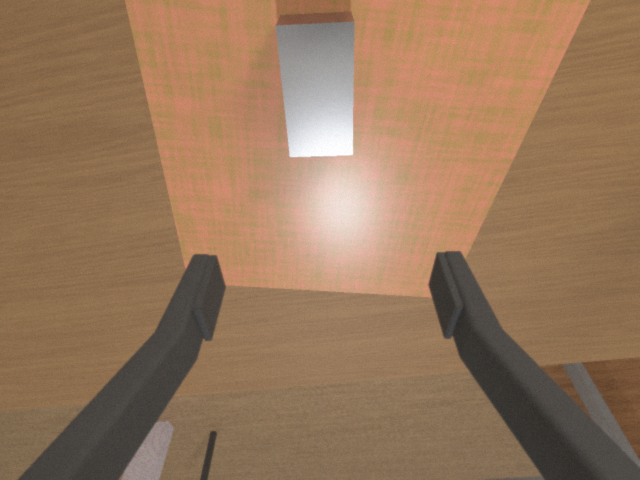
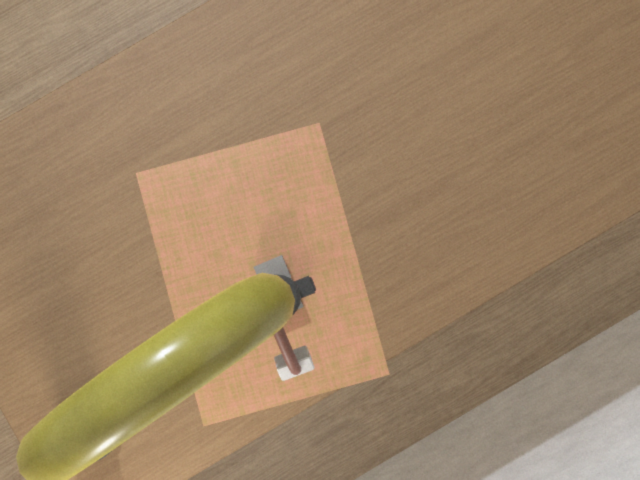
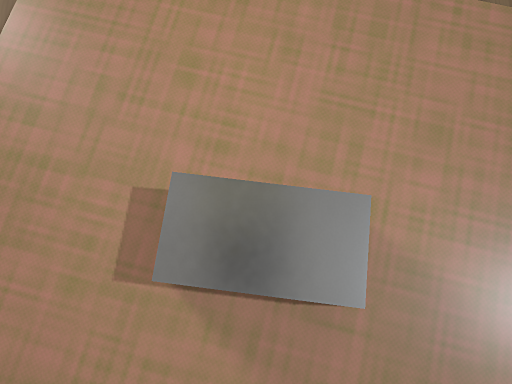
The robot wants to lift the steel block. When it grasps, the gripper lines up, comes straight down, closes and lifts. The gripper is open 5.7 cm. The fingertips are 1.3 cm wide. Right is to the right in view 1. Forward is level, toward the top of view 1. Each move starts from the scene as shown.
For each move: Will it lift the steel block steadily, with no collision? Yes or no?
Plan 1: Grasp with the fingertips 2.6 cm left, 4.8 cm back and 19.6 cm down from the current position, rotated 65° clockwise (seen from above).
No
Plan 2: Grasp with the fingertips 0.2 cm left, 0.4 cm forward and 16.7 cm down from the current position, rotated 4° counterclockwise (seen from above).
No
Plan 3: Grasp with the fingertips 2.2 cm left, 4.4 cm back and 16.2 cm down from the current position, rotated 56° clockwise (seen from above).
No
